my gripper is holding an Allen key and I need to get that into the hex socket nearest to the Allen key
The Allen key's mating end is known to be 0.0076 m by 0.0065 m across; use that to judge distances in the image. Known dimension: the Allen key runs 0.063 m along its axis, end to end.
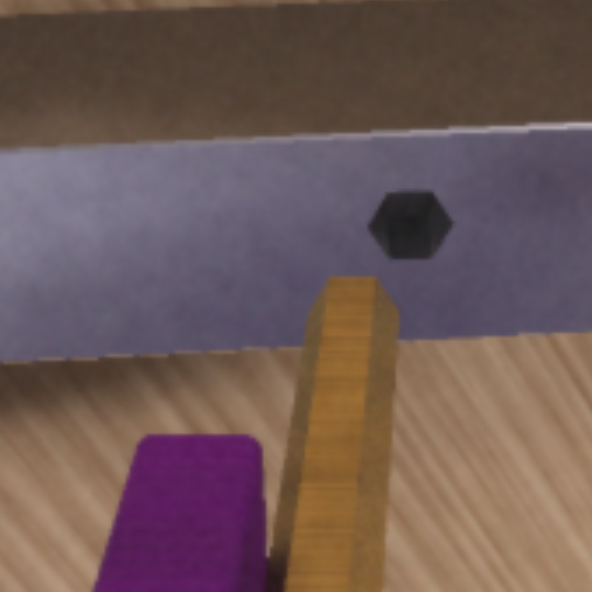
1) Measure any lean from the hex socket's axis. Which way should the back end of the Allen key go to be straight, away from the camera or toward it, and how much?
Away from the camera, 4 degrees.

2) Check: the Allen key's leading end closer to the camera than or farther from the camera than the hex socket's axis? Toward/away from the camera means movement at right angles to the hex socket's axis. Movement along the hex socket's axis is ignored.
Closer

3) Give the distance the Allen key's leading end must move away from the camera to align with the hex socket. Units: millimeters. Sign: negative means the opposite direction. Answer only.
2.6

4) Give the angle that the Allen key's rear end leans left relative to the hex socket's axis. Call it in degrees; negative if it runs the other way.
4

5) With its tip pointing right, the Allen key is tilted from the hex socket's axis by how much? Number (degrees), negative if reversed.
4
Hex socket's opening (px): (410, 225)
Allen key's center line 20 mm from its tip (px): (341, 428)
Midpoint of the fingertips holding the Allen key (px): (455, 537)
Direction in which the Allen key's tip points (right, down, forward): [0.00, -0.46, 0.89]
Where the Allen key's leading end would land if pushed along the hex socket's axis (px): (348, 205)
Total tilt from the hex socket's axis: 5°
